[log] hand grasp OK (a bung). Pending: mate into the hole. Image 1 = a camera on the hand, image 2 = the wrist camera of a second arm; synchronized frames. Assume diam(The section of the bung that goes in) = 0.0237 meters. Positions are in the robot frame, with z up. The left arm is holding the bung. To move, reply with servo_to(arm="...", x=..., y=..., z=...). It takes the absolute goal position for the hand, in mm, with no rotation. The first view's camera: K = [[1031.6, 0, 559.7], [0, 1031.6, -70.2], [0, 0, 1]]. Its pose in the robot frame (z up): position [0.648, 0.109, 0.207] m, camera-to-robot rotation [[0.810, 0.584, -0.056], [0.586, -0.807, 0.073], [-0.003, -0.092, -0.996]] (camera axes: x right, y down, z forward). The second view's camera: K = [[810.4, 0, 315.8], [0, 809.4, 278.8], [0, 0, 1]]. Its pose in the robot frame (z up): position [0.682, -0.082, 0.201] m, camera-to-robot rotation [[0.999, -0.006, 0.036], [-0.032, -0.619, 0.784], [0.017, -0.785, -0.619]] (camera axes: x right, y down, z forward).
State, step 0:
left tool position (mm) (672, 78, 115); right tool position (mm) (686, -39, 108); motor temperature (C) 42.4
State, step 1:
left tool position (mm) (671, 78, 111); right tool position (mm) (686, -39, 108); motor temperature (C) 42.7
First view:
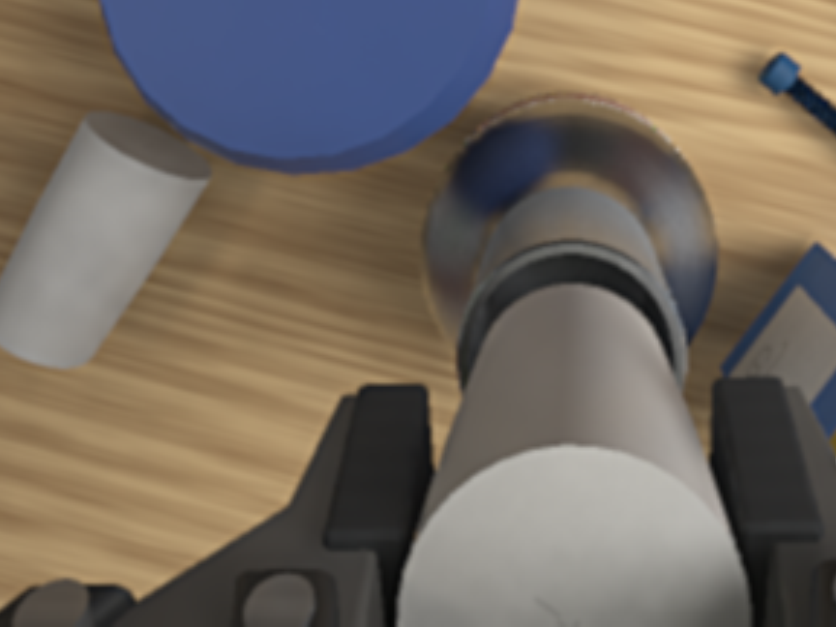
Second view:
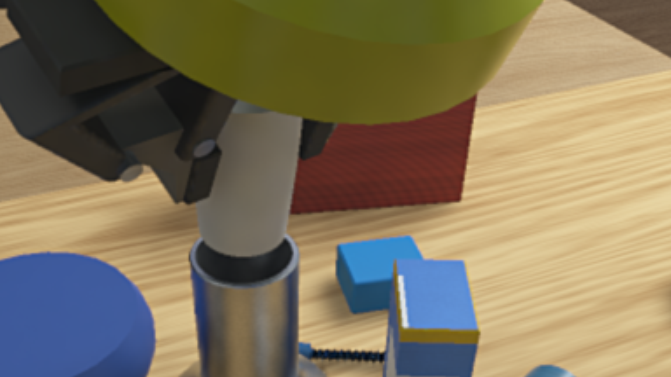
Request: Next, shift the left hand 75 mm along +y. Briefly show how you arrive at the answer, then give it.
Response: Now at (671, 78, 111)
Move by (0, 75, 0)
x: 671 + 0 = 671
y: 78 + 75 = 153
z: 111 + 0 = 111
=> servo_to(arm="left", x=671, y=153, z=111)
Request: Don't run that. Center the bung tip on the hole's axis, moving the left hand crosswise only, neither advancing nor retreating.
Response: servo_to(arm="left", x=671, y=78, z=111)
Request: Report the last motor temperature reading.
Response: 42.7 C
